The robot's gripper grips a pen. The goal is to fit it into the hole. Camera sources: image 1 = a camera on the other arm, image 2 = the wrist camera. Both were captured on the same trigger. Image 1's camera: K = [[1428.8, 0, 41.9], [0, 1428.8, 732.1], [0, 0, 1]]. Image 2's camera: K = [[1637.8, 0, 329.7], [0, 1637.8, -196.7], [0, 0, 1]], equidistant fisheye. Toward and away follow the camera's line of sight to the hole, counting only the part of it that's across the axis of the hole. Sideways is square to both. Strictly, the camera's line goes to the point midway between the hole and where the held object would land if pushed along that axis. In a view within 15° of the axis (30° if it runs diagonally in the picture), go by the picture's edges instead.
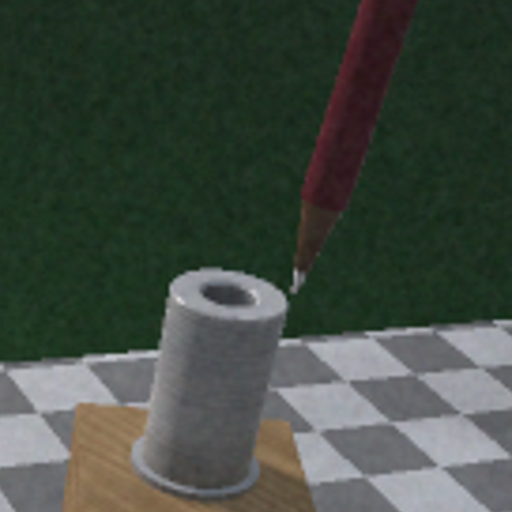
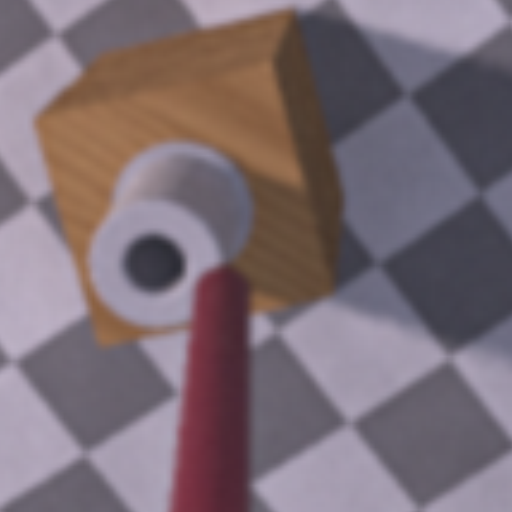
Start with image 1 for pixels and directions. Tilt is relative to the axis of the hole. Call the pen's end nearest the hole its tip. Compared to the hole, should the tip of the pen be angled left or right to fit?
Right.

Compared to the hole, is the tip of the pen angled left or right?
Left.

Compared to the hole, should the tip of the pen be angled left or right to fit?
Right.

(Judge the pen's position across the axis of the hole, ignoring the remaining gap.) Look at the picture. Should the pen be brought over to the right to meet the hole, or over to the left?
left

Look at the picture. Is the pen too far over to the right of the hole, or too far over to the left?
right
